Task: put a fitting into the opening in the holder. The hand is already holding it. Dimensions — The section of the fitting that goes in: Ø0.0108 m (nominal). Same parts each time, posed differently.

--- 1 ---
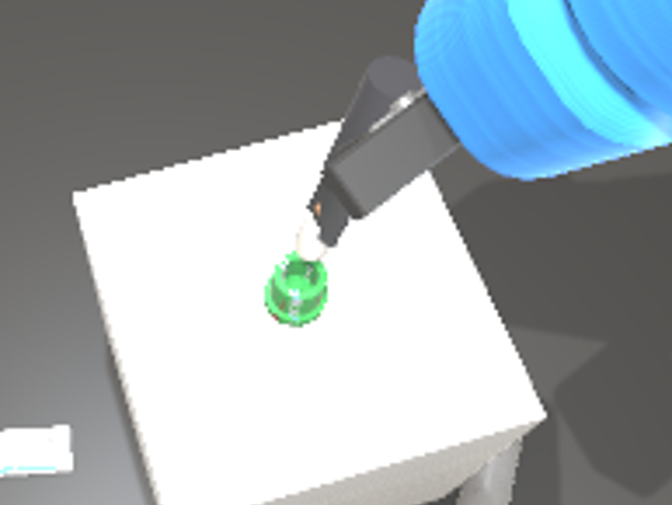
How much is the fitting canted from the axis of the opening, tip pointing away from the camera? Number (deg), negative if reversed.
-12.6
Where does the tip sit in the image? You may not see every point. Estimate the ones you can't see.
[308, 250]
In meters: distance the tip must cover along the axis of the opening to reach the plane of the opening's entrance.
Hard to tell at this size: probably 0.0000 to 0.0230 m. A closer look would settle it.

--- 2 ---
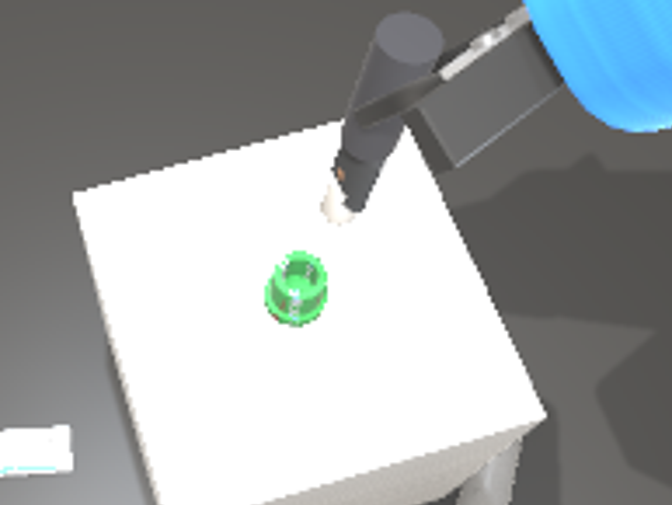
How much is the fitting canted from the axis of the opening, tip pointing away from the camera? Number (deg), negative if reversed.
-5.1
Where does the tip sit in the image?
[337, 213]
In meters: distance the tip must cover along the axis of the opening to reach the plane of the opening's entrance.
Hard to tell at this size: probably 0.0100 to 0.0400 m. A closer look would settle it.

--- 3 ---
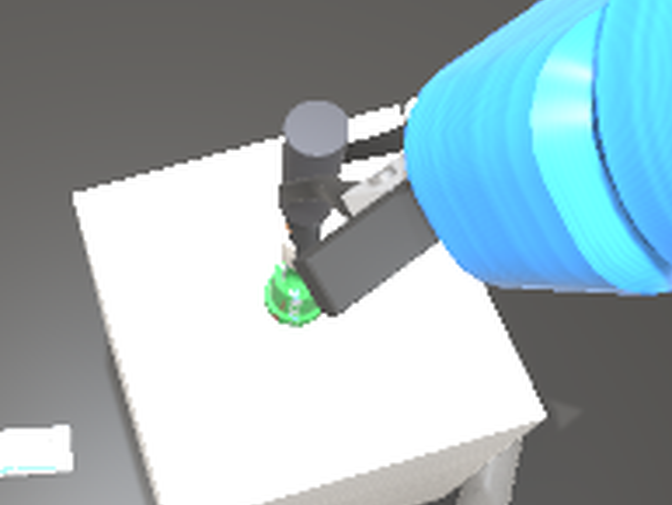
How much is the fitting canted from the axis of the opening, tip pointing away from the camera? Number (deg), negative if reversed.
2.2
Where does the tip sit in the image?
[297, 256]
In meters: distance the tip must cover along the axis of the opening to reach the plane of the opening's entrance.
Hard to tell at this size: probably 0.0000 to 0.0260 m. A closer look would settle it.

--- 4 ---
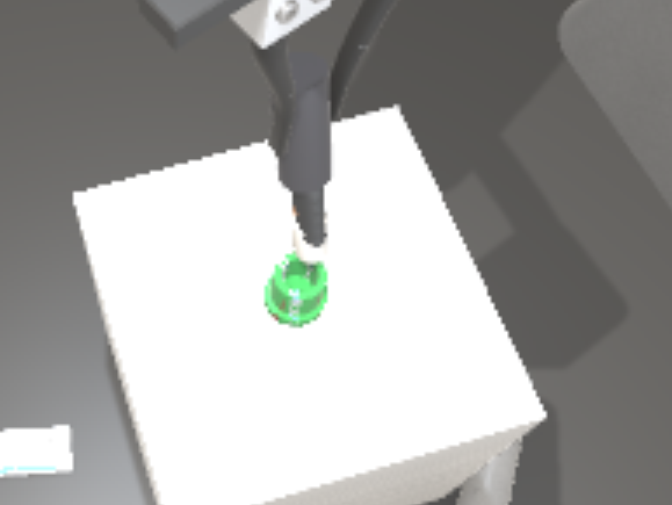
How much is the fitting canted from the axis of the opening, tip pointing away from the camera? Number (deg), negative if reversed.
-9.5
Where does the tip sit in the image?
[311, 252]
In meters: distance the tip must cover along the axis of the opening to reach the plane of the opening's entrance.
Hard to tell at this size: probably 0.0000 to 0.0230 m. A closer look would settle it.

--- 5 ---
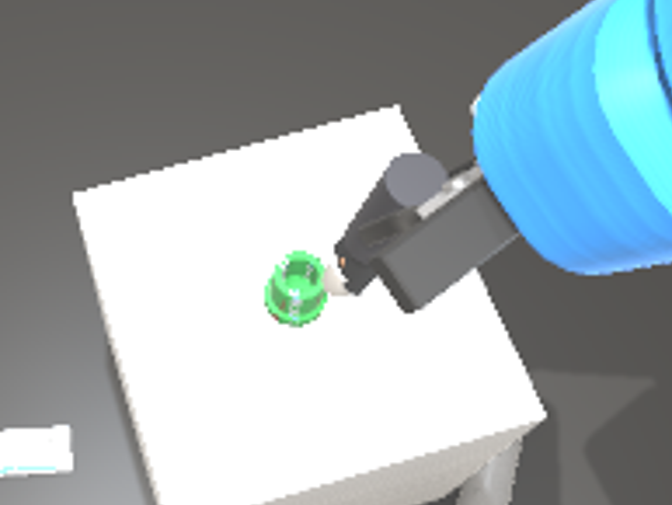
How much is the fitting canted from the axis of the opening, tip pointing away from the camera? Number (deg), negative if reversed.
2.6
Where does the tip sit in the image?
[336, 283]
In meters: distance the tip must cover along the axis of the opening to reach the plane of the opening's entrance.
Hard to tell at this size: probably 0.0000 to 0.0200 m. A closer look would settle it.

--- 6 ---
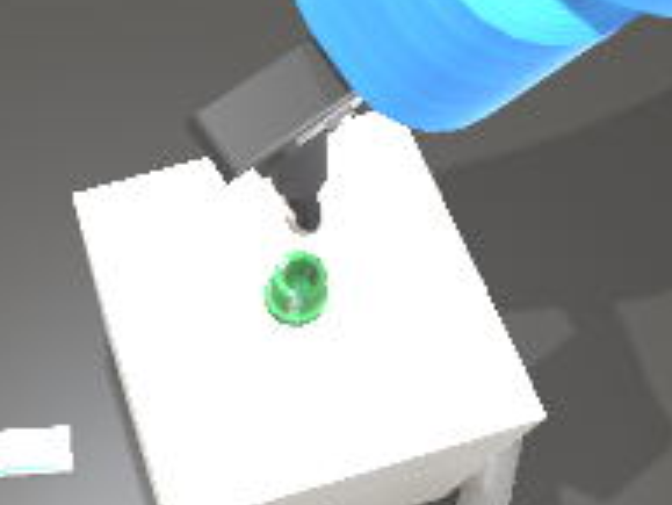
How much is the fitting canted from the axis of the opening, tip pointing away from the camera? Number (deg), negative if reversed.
9.7
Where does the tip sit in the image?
[305, 221]
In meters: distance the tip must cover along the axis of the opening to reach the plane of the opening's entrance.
Hard to tell at this size: probably 0.0110 to 0.0410 m. A closer look would settle it.

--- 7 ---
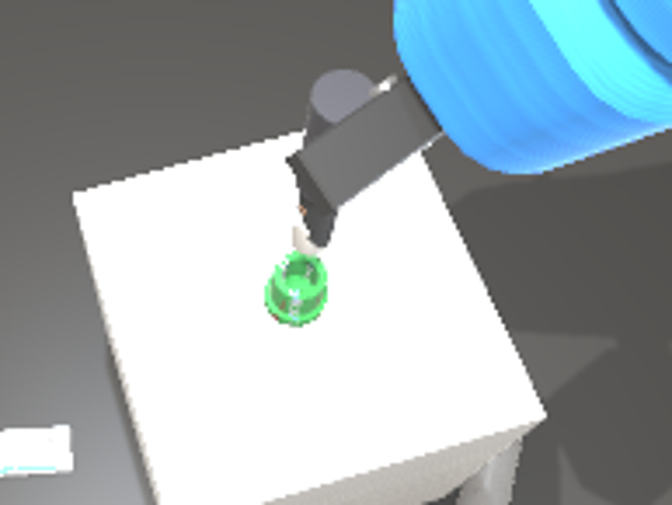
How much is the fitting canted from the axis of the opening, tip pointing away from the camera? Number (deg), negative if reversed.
0.0
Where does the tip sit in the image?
[308, 242]
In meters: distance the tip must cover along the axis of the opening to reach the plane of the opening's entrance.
Hard to tell at this size: probably 0.0030 to 0.0330 m. A closer look would settle it.

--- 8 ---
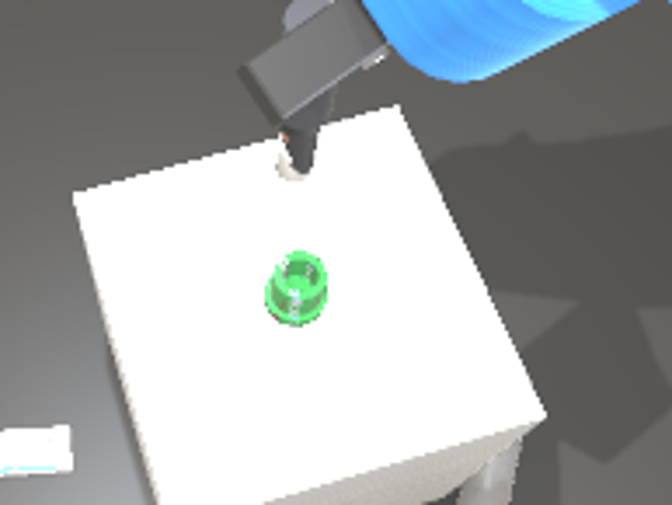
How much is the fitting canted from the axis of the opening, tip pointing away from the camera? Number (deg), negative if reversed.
3.3
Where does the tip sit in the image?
[293, 170]
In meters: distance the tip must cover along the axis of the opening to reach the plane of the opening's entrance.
Hard to tell at this size: probably 0.0070 to 0.0370 m. A closer look would settle it.
